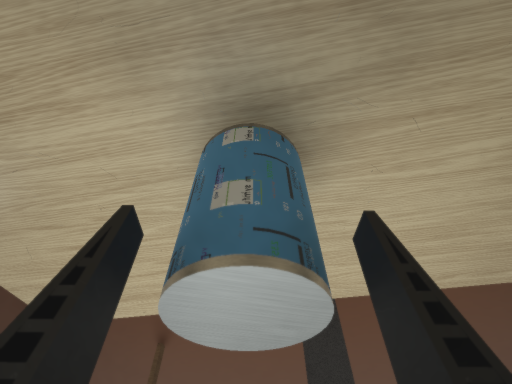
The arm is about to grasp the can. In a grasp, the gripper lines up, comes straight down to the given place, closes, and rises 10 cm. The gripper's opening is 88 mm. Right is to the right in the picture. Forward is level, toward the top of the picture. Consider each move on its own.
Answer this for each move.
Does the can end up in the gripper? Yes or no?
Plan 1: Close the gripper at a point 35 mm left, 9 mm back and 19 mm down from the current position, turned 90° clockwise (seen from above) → No
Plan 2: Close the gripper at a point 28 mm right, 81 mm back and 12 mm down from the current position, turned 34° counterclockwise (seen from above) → No
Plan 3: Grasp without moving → No
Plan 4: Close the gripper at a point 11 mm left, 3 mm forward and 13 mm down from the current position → No
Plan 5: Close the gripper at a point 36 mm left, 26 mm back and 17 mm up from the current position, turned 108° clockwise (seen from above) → No
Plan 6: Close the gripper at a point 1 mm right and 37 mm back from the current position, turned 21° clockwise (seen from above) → Yes
